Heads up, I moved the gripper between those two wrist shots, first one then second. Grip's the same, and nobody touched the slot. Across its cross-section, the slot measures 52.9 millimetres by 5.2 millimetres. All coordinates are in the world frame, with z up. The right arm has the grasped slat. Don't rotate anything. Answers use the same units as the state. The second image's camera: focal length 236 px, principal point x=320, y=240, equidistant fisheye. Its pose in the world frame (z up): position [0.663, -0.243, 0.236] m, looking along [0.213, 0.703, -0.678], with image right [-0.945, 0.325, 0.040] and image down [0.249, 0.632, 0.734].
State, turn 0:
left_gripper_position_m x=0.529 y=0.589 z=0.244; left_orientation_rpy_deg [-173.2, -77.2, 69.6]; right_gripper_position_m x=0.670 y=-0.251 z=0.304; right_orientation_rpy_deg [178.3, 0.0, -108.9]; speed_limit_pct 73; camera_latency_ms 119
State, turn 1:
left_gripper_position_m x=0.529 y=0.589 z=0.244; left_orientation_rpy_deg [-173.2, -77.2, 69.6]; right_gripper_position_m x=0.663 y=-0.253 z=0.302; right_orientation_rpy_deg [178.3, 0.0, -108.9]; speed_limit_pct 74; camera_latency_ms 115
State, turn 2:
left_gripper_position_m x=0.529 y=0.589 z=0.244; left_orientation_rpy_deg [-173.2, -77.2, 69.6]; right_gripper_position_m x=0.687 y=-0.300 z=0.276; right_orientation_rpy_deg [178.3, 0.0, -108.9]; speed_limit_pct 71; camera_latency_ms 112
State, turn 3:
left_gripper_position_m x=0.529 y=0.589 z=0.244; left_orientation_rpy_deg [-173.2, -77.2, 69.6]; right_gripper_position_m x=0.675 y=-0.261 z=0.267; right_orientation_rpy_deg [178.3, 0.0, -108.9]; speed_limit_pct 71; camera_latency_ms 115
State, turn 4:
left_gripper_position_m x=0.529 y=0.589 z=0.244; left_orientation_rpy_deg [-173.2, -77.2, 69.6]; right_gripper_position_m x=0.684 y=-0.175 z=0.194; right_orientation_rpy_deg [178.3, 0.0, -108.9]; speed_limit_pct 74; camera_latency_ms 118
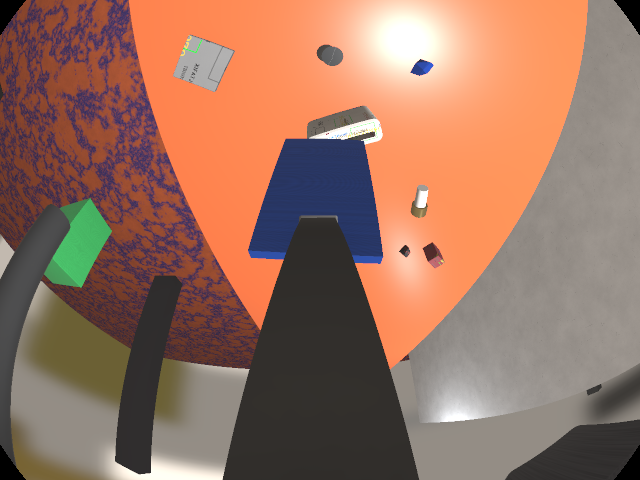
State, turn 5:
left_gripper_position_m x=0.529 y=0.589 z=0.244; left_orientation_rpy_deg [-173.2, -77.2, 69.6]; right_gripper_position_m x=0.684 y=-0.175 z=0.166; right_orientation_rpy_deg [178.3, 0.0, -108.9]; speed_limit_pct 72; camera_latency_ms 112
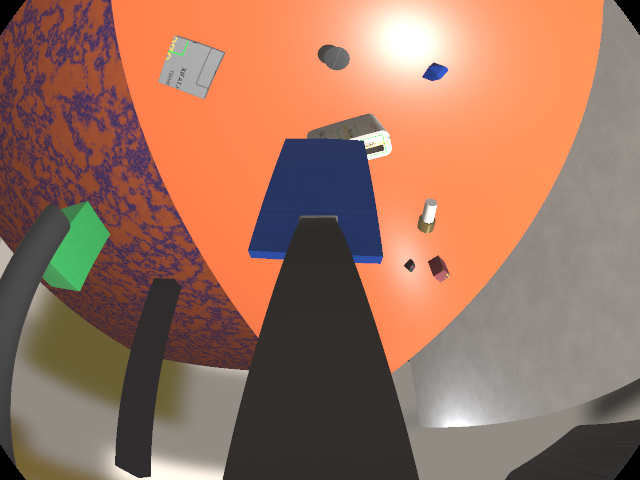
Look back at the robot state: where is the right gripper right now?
x=0.684 y=-0.175 z=0.166

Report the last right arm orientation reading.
[178.3, 0.0, -108.9]

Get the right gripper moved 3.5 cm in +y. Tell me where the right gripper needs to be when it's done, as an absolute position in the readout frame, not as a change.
x=0.684 y=-0.140 z=0.166

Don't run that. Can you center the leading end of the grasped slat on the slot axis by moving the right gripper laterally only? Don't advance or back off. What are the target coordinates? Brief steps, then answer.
Now at x=0.684 y=-0.175 z=0.166
Move by x=-0.014 y=0.023 z=0.000
x: 0.684 - 0.014 = 0.670
y: -0.175 + 0.023 = -0.152
z: 0.166 + 0.000 = 0.166
Final answer: x=0.670 y=-0.152 z=0.166

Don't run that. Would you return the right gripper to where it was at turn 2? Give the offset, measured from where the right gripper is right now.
x=0.003 y=-0.125 z=0.110
